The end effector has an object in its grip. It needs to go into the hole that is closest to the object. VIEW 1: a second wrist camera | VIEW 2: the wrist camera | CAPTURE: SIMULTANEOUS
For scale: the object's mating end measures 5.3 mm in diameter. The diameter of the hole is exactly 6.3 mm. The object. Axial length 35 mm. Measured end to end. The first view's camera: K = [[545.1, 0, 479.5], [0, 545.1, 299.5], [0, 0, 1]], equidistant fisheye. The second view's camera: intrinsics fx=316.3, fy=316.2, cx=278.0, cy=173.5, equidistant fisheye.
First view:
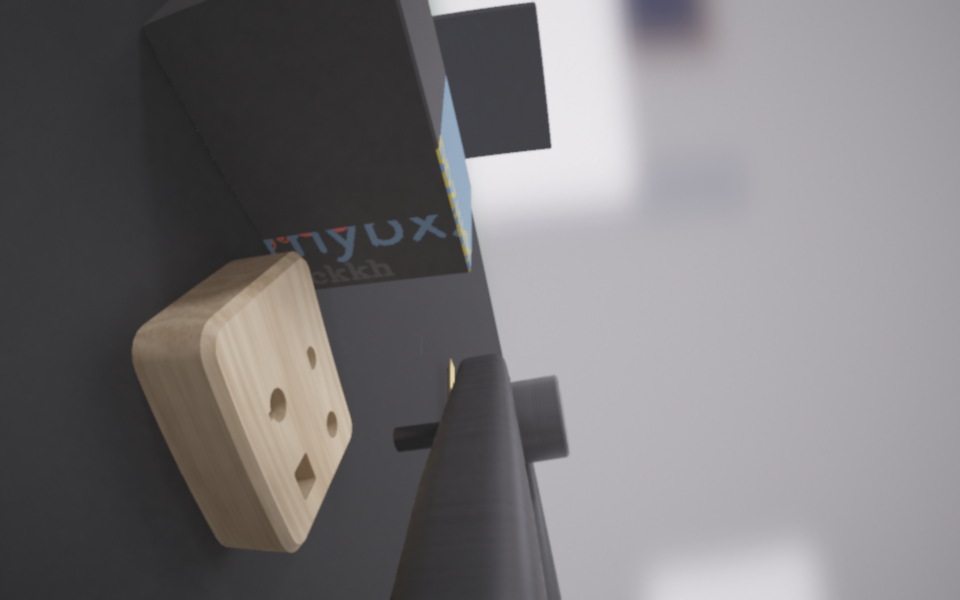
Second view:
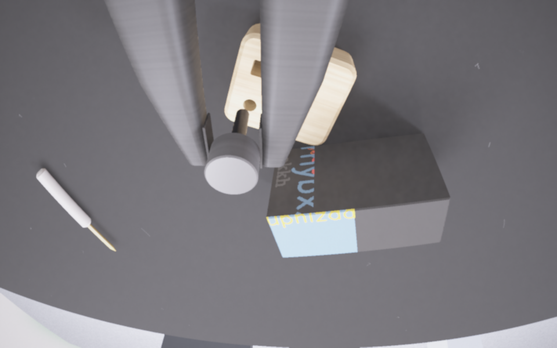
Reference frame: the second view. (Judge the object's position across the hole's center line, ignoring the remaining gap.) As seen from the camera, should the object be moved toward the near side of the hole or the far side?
far
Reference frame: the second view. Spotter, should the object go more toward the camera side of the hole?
No
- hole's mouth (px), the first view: [332, 424]
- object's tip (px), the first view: [397, 439]
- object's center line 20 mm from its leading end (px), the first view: [490, 427]
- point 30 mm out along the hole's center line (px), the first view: [462, 417]
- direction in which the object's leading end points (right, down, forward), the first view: [-0.97, 0.18, 0.14]
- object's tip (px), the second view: [242, 114]
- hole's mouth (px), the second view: [249, 105]
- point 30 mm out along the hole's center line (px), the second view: [236, 145]
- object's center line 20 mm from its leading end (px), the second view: [236, 146]
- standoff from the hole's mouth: 16.4 mm
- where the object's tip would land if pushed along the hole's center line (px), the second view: [249, 95]
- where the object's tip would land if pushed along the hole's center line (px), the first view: [326, 442]
